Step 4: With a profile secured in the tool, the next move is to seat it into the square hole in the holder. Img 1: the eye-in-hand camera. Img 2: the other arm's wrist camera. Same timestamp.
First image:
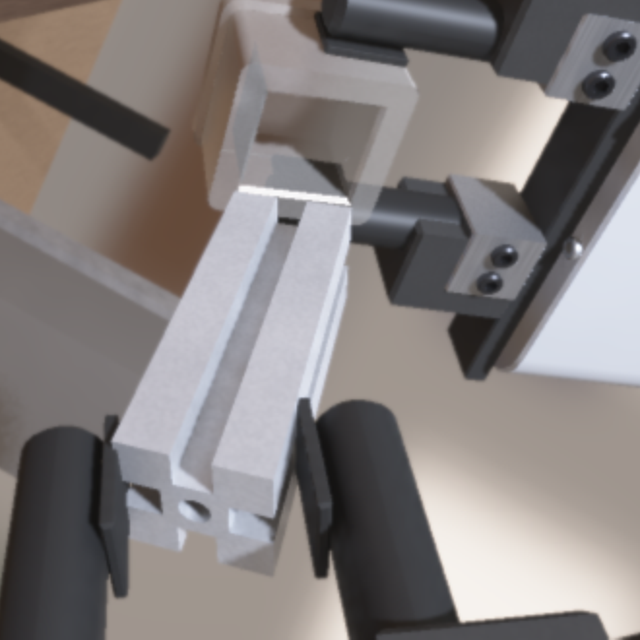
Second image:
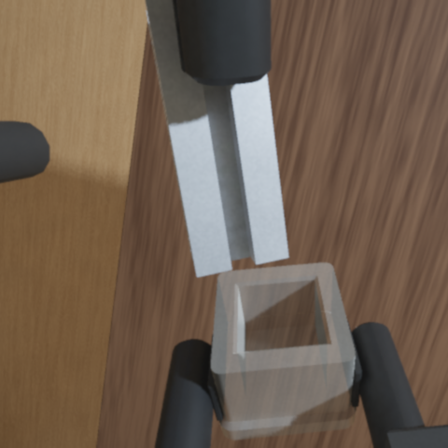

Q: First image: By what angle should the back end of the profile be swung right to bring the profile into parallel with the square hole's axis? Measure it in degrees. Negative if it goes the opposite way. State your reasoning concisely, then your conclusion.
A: Leading end at (291, 245)
50 mm back along its center line: (203, 487)
If it were straight, that would be at (351, 510)
The difference has a component of 136.2 px left
At about 7.85 px/mm, that's 136.2 / 7.85 = 17.4 mm
Its back end leans asin(17.4 / 50) = 20° that way, so its leading end points right
Answer: 20

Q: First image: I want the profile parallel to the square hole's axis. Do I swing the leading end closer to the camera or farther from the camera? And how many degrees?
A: closer, 8°

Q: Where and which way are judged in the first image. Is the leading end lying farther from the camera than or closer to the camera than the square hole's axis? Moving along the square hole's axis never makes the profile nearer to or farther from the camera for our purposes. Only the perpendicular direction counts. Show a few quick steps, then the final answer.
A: The first image: leading end at (291, 245), square hole at (309, 150)
The second image: leading end at (235, 253), square hole at (279, 310)
Let g be the gap along the axis, d the offset away from the first image's camera, and s the offset to the right in the first image
s ≈ -7.4 mm
In the first image it looks 15.0 mm out along the axis: 0.6 g + 0.8 d + 0.03 s = 15.0
In the second image it looks 14.0 mm out along the axis: 0.66 g - 0.33 d - 0.68 s = 14.0
Solving: g = 16.8 mm, d = 6.4 mm
Answer: farther

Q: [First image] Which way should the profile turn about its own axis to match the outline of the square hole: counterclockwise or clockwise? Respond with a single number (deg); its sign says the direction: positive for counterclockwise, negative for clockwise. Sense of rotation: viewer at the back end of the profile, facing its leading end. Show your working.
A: Across its leading end, its midline runs from (236, 236) to (348, 254)
Matched to the square hole, that would run from (237, 225) to (346, 265)
So it's rolled about 14° counterclockwise
Answer: -14

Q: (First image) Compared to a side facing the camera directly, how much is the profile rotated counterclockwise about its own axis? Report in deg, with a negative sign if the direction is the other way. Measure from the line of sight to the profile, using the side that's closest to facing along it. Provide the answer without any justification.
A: 15

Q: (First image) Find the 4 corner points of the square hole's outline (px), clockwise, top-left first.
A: (268, 94), (381, 110), (347, 200), (241, 188)

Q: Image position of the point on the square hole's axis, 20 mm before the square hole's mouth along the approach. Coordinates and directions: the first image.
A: (330, 220)

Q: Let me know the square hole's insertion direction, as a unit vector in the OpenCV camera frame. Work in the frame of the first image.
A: [-0.08, -0.60, 0.80]

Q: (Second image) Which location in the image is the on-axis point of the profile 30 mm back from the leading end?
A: (215, 123)

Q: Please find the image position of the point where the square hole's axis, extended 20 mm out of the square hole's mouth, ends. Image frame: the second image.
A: (273, 250)

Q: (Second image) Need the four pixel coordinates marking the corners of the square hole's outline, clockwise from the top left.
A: (238, 284), (314, 277), (327, 341), (236, 350)

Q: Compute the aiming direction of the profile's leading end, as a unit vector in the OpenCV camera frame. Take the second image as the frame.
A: [0.12, 0.96, 0.26]

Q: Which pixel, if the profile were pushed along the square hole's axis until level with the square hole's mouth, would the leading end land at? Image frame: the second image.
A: (243, 302)

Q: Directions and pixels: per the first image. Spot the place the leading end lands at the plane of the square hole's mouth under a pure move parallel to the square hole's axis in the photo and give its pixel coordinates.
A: (278, 185)
